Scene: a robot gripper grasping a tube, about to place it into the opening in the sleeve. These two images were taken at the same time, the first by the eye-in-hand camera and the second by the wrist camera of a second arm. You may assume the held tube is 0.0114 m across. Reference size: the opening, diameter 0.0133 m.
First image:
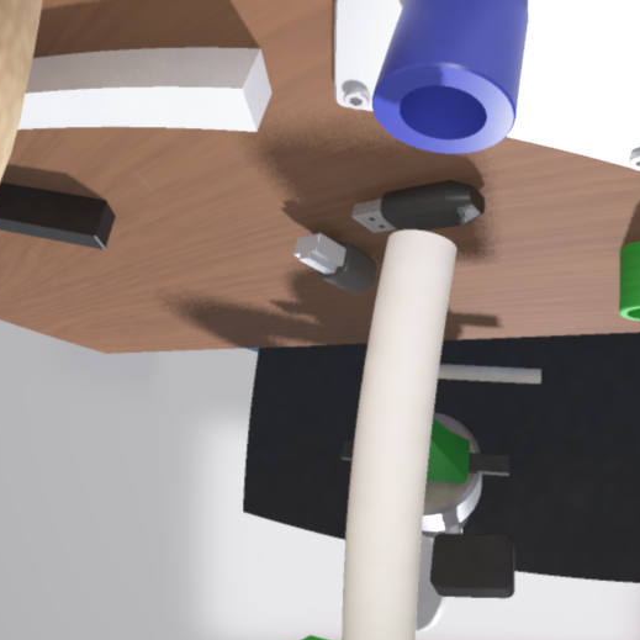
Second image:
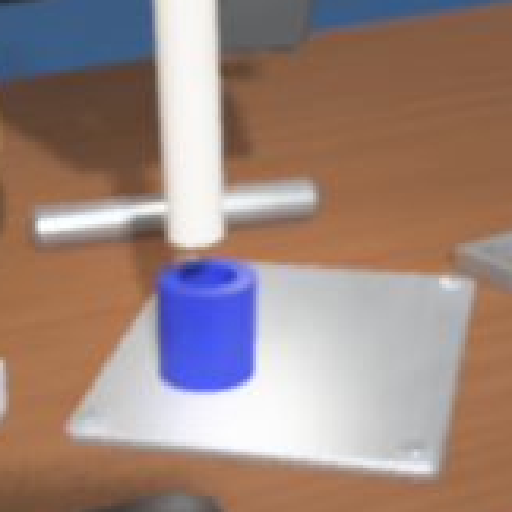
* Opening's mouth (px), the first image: (442,114)

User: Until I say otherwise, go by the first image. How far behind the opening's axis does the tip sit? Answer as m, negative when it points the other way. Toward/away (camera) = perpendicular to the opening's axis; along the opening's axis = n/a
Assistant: 0.015
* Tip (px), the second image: (195,234)
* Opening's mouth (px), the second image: (206,276)
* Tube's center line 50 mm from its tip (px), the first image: (381,560)
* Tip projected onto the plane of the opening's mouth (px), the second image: (195,304)
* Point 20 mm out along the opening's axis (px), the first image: (420,233)
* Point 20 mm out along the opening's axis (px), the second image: (207,185)
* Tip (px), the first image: (422,244)

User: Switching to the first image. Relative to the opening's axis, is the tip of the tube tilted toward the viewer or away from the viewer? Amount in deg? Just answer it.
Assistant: Toward, 1.4°
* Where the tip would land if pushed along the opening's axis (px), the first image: (435,167)

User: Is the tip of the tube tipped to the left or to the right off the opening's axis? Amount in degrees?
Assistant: Right, 2.2°
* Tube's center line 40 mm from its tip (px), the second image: (186,28)

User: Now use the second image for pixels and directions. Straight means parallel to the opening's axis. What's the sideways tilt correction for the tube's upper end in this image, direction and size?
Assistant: Right, 2.5°
